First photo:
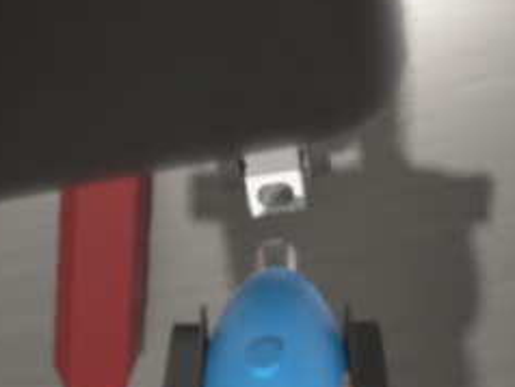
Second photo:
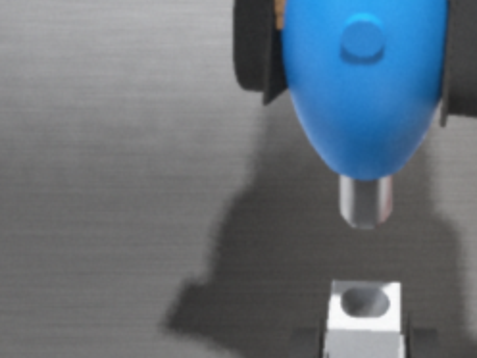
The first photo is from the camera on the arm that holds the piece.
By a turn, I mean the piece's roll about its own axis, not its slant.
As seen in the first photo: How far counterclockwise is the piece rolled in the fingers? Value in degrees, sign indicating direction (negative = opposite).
9
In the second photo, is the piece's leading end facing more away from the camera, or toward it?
away
